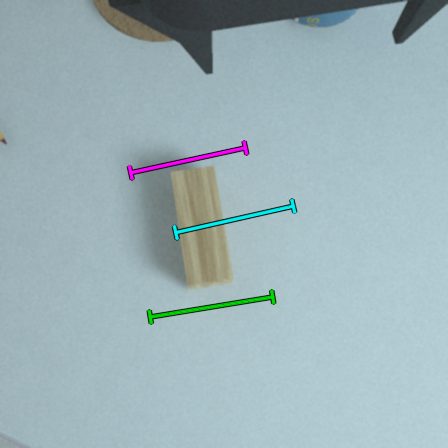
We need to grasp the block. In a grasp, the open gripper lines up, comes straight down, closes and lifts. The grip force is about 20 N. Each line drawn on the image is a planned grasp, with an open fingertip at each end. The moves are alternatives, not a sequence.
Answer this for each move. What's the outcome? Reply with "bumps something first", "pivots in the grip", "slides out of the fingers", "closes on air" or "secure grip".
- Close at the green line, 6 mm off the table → closes on air
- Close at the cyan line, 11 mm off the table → secure grip
